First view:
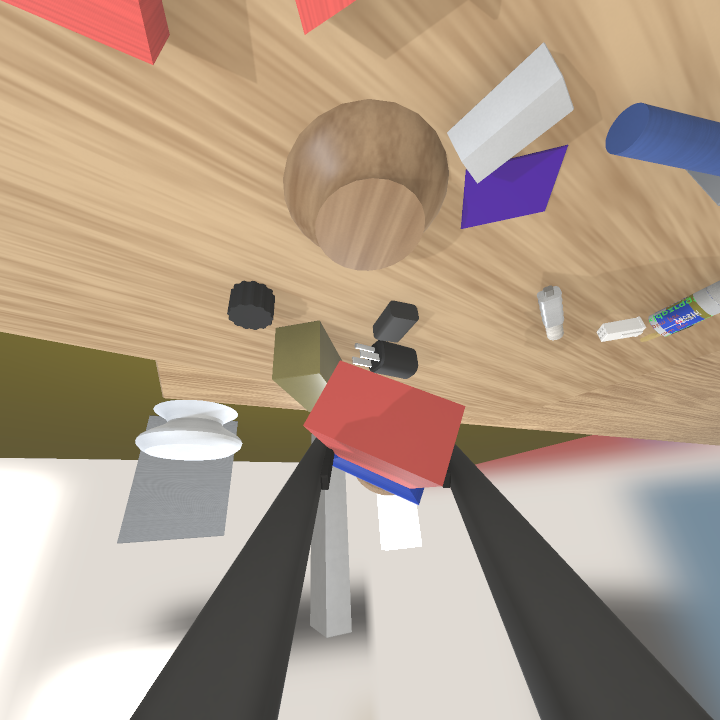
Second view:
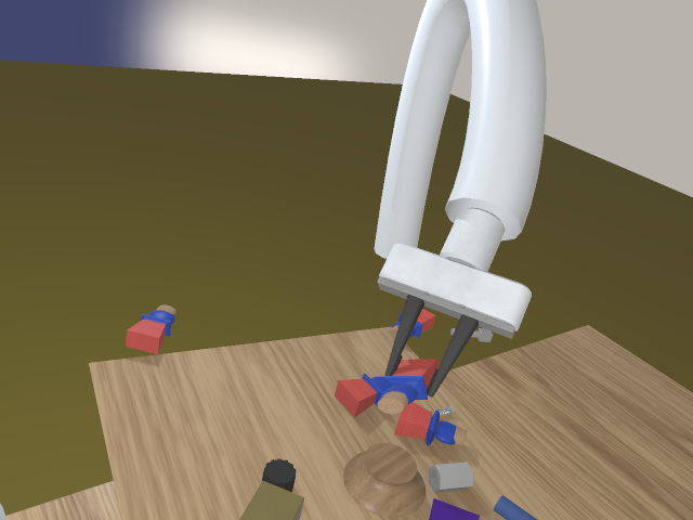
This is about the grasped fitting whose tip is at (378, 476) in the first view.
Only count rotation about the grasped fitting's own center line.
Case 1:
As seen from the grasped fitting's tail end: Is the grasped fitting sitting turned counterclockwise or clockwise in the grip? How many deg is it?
Clockwise, 25°
